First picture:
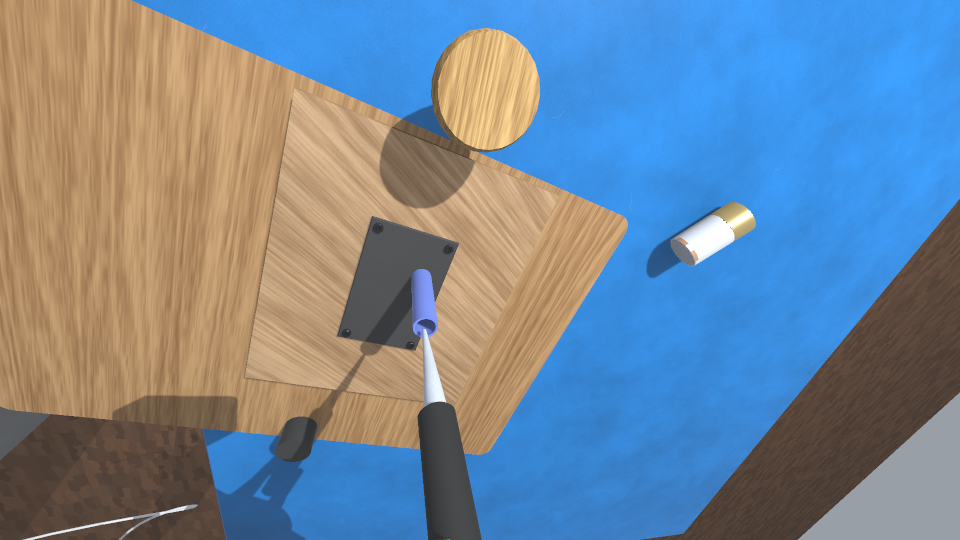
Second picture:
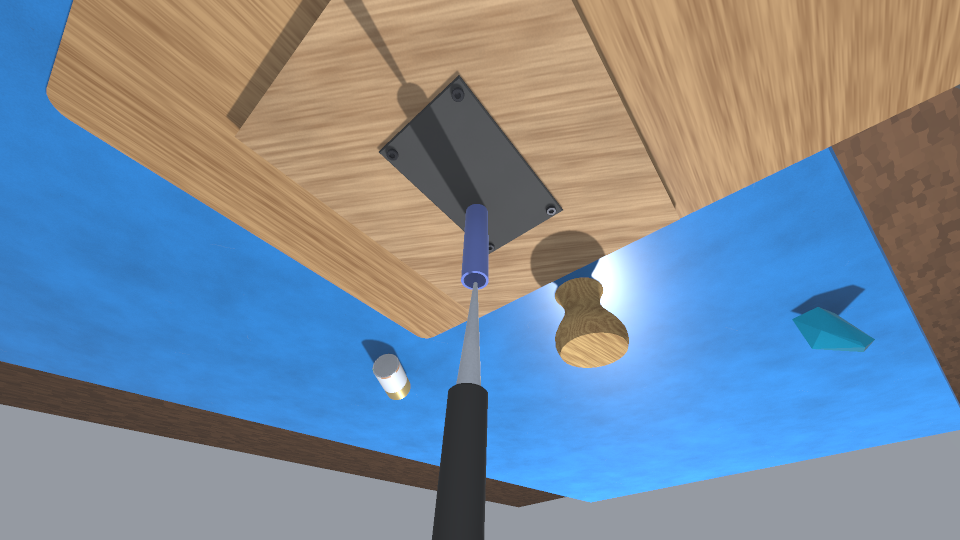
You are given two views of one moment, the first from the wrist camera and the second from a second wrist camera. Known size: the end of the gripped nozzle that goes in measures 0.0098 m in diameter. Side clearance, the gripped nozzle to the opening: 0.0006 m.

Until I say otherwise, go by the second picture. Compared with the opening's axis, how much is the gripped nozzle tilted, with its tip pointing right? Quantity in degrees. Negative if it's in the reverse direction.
2
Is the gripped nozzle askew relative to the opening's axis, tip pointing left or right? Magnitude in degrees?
right, 2 deg
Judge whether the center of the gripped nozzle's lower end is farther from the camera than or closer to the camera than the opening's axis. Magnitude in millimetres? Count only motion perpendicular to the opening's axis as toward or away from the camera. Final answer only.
closer, 0.7 mm
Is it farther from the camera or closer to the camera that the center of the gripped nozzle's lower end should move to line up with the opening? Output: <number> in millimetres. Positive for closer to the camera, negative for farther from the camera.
-0.7
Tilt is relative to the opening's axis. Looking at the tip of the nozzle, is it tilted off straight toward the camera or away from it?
Toward
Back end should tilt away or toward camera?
toward
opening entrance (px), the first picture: [425, 327]
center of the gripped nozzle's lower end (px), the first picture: [424, 330]
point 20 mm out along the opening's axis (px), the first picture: [427, 352]
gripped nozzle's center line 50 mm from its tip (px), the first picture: [435, 406]
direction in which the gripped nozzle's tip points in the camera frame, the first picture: [-0.23, -0.47, 0.85]
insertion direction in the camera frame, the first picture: [-0.19, -0.46, 0.87]
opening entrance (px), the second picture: [474, 280]
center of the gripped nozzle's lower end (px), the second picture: [475, 283]
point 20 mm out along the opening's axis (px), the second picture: [473, 313]
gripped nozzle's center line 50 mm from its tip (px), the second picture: [468, 381]
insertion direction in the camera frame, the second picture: [0.01, -0.71, 0.71]
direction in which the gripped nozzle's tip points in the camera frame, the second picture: [0.04, -0.73, 0.69]
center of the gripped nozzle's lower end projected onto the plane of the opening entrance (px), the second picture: [475, 279]
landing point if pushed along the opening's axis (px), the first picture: [424, 327]
